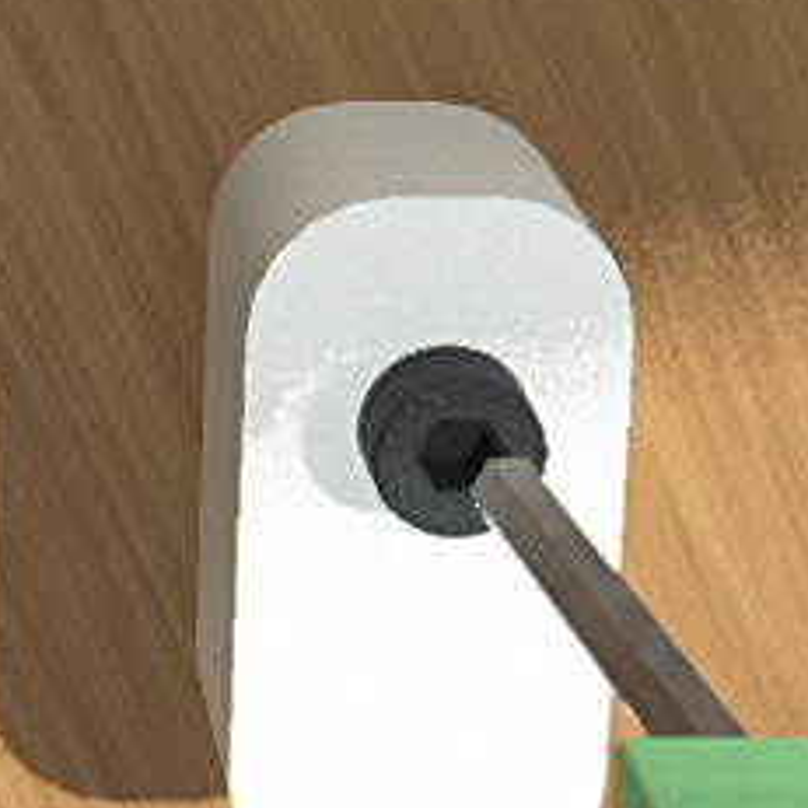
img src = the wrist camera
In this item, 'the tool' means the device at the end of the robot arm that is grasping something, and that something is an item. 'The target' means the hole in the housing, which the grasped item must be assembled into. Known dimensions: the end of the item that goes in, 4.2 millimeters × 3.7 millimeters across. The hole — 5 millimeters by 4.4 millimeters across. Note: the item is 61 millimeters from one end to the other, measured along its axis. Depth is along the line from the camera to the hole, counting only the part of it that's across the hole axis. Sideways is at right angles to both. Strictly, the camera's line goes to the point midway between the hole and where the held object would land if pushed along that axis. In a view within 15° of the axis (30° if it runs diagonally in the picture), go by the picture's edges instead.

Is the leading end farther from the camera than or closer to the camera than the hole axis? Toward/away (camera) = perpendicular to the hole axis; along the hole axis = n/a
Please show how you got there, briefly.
Leading end at (505, 487), hole at (461, 461)
Gap along the axis ≈ 10.7 mm
Pushed straight in, it lands at (466, 410)
Its miss has a component of 44.2 px closer to the camera
Scale that way ≈ 15.73 px/mm
Offset = 44.2 / 15.73 = 2.8 mm
=> closer
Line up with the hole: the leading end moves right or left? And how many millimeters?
left, 1.6 mm
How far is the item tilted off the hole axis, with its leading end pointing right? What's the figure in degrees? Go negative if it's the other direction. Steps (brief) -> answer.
Leading end at (505, 487)
20 mm back along its center line: (634, 657)
If it were straight, that would be at (591, 659)
The difference has a component of 39.8 px right
At about 20.5 px/mm, that's 39.8 / 20.5 = 1.9 mm
Its rear end leans asin(1.9 / 20) = 5° that way, so its leading end points left
=> -5
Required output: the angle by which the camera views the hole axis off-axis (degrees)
27 degrees
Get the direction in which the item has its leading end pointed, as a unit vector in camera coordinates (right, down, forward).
[-0.11, -0.24, 0.96]
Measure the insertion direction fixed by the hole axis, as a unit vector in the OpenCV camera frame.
[0.00, -0.25, 0.97]
